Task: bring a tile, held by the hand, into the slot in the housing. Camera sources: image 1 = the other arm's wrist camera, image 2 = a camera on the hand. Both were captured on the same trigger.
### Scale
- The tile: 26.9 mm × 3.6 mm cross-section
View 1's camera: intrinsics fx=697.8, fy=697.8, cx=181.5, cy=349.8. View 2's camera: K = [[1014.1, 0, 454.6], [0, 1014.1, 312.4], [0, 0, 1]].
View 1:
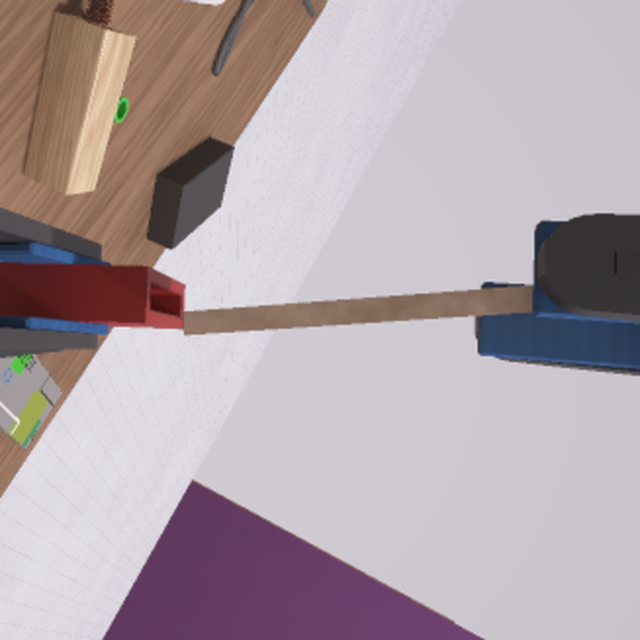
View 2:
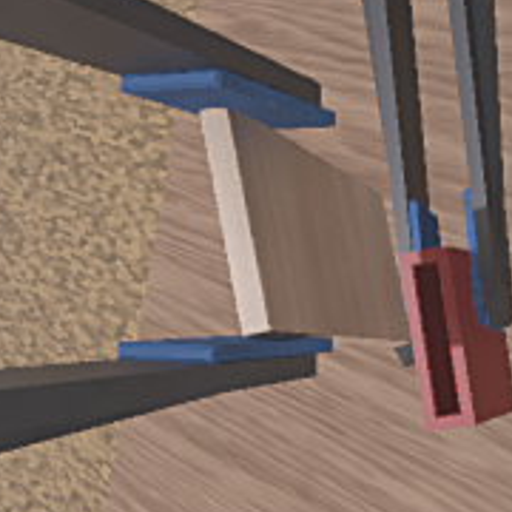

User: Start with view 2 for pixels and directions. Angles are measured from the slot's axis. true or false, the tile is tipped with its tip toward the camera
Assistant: false

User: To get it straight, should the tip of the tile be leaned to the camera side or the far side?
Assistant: Lean it 6° to the camera side.

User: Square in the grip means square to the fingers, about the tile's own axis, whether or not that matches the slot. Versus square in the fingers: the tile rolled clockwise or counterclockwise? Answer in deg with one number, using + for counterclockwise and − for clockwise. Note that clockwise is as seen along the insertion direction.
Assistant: 14

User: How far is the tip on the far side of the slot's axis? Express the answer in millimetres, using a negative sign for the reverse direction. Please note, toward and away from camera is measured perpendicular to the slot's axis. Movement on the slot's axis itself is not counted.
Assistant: 6.5

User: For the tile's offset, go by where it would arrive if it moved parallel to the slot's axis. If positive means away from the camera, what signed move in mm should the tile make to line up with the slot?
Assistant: -6.5 mm

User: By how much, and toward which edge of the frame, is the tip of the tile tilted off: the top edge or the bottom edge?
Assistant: 3° toward the bottom edge

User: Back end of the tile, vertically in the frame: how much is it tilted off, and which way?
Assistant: 3°, up

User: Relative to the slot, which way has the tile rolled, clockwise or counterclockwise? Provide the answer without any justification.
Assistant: Counterclockwise

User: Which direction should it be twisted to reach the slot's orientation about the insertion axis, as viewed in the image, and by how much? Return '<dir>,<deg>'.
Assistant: clockwise,3

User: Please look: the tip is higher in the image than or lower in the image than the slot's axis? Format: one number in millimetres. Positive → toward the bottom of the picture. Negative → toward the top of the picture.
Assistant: -12.0

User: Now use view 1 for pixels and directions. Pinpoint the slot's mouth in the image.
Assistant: [168, 301]

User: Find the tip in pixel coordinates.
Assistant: [199, 321]

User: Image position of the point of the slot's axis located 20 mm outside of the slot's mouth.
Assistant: [275, 305]

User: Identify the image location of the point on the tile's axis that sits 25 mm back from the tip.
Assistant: [354, 310]

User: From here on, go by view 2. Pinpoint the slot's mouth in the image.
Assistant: [436, 338]

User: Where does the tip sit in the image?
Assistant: [387, 269]

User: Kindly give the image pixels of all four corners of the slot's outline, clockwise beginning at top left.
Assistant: [412, 265], [435, 261], [459, 413], [436, 416]

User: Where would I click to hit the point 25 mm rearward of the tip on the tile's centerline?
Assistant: [342, 254]

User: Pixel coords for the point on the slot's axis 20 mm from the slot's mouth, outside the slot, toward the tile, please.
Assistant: [396, 341]

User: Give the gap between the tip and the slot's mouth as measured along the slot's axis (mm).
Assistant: 8.4

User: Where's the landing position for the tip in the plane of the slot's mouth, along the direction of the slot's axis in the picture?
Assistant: [404, 271]

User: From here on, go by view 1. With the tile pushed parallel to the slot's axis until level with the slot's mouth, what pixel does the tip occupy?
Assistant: [150, 319]

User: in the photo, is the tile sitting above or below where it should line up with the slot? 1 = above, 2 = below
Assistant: 2

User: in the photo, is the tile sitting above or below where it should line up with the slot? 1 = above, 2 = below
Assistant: 2
